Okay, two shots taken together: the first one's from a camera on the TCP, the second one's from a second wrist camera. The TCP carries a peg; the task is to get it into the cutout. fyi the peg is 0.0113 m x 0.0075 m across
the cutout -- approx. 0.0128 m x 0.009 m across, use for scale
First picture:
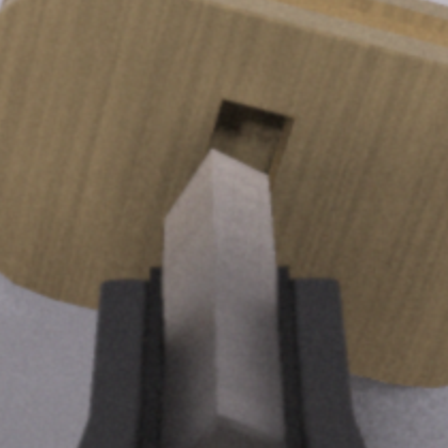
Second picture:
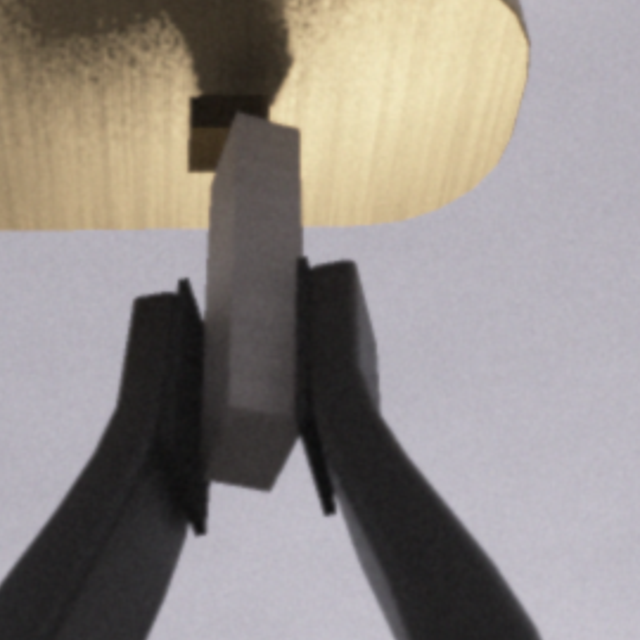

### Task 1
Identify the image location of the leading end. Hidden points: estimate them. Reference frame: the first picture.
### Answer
(215, 195)
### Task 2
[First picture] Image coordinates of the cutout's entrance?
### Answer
(244, 157)
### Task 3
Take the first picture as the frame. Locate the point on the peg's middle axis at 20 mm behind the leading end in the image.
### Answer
(218, 302)
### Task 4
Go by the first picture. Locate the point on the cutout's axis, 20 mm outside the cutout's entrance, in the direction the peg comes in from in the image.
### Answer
(244, 232)
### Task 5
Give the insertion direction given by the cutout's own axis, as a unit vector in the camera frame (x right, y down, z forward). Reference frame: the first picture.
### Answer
[0.03, -0.41, 0.91]
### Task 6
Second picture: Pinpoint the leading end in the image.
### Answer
(254, 154)
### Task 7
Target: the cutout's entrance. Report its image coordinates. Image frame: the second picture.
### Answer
(228, 135)
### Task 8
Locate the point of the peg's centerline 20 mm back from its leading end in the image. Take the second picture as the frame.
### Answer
(253, 275)
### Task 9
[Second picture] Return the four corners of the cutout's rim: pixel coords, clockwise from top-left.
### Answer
(190, 97), (268, 96), (263, 170), (190, 171)
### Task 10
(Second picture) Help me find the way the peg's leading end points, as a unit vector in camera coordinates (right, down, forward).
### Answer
[-0.02, -0.70, 0.71]
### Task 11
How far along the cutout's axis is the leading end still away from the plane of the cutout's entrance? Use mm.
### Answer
6 mm
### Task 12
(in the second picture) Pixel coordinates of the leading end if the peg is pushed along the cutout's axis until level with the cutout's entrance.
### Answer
(251, 117)
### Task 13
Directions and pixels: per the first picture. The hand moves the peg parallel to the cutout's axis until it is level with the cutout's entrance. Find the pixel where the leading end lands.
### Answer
(216, 174)
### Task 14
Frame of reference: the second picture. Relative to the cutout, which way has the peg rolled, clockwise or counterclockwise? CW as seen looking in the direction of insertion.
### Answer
clockwise
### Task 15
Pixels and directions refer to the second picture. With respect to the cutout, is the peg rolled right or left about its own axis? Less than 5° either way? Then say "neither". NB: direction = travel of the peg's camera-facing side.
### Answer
right
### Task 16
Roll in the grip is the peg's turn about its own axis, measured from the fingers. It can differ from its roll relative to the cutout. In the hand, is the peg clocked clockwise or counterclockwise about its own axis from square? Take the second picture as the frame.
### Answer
clockwise
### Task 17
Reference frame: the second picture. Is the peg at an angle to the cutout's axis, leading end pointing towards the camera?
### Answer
no
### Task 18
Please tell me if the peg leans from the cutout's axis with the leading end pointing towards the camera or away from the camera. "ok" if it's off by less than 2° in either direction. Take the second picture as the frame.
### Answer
away
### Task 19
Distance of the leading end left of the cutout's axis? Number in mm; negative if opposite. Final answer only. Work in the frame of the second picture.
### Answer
-3
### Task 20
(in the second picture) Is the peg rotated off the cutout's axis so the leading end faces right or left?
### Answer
right
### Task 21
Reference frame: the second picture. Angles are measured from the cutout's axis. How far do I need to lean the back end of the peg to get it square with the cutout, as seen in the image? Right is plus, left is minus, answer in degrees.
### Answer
3°
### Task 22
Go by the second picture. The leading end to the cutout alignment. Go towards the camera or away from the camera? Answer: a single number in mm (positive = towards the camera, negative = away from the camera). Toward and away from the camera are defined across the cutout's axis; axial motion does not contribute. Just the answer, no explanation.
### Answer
-3
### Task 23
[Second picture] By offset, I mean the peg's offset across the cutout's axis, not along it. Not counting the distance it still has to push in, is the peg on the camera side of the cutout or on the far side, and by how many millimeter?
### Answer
On the camera side, 3 mm.
